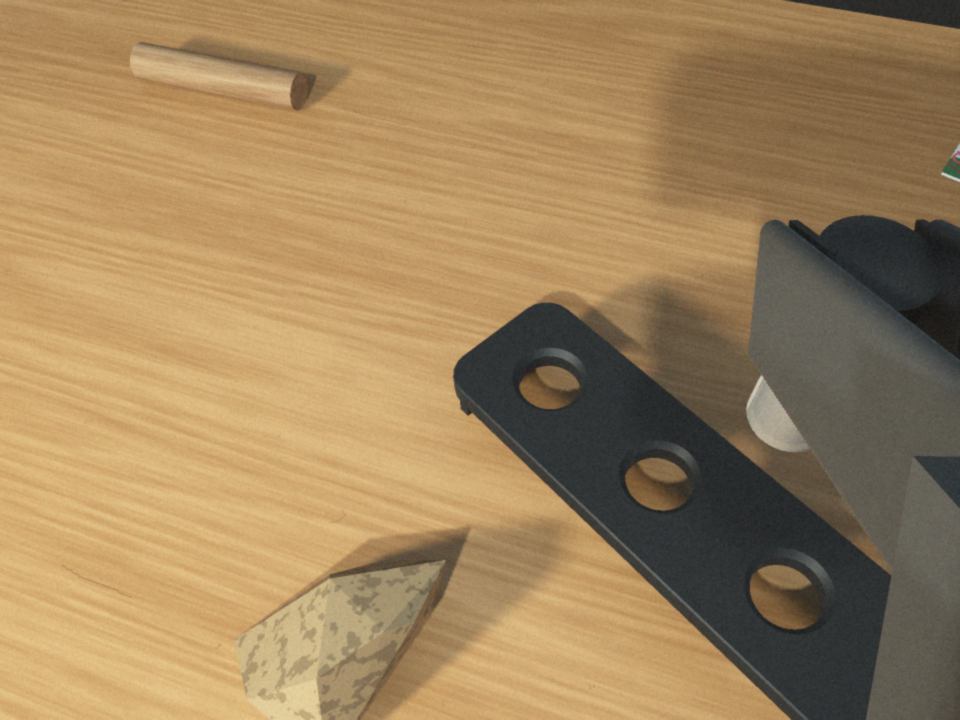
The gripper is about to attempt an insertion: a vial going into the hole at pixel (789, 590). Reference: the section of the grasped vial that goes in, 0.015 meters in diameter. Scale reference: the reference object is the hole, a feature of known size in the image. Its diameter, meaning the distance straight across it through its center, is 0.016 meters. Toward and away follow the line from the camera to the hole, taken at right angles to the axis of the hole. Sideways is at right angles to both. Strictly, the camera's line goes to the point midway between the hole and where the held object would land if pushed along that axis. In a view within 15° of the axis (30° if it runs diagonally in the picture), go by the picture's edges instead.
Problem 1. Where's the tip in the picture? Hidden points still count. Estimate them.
(785, 419)

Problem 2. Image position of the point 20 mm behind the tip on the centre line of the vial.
(820, 360)

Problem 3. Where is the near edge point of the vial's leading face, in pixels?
(769, 444)

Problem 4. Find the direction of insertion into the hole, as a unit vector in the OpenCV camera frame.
[0.04, 0.56, 0.83]

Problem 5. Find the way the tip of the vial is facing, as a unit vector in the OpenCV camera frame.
[-0.01, 0.56, 0.83]

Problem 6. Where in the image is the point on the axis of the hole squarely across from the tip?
(848, 507)

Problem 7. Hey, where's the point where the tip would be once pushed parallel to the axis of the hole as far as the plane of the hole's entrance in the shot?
(740, 512)

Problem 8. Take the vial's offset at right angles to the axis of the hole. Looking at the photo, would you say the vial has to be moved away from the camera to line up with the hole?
No

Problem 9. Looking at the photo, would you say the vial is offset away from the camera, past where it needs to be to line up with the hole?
Yes

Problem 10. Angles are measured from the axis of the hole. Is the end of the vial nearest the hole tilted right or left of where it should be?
left

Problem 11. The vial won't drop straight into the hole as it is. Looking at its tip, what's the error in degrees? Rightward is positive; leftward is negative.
-2.6°
